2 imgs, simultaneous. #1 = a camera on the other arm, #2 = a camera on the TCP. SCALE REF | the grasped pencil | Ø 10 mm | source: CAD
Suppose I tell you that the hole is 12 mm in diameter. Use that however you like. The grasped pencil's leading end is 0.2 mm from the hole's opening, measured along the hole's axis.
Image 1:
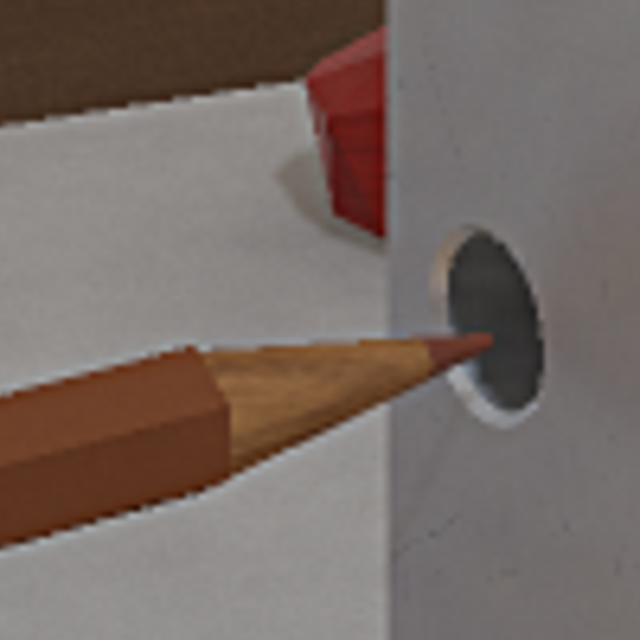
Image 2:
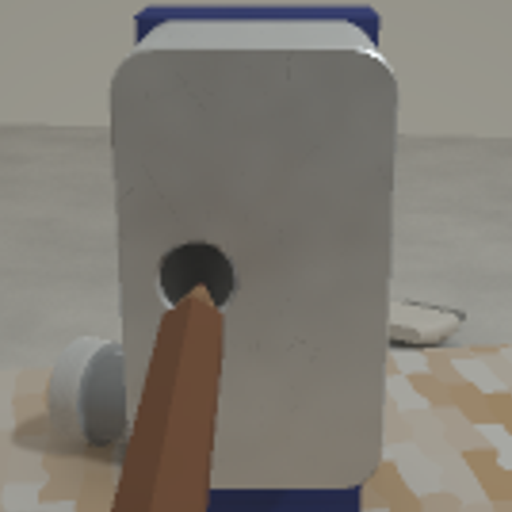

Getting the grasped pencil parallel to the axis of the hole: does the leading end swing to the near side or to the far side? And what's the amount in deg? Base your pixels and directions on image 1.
0°

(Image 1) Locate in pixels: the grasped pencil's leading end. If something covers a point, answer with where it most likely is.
[489, 341]

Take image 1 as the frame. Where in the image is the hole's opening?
[485, 325]

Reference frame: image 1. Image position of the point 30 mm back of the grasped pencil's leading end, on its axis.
[84, 450]

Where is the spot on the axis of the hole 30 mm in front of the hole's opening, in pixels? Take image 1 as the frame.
[79, 432]

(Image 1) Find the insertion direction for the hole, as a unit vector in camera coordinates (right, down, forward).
[0.79, -0.10, 0.60]

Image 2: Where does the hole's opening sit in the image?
[196, 280]

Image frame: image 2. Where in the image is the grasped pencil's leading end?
[201, 285]

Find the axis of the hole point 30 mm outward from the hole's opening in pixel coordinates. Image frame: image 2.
[184, 341]

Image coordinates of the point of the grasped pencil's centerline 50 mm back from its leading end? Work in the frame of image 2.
[180, 402]

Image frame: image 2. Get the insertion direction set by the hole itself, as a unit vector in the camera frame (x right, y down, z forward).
[0.00, -0.43, 0.90]

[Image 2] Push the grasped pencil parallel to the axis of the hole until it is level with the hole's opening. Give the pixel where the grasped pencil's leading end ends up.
[201, 284]

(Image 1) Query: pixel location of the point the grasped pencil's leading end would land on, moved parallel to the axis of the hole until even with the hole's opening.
[491, 340]

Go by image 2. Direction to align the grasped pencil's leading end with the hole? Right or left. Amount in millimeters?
Left, 0.9 mm

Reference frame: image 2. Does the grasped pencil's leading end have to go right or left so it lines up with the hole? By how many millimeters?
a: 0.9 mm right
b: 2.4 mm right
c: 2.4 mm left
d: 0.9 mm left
d
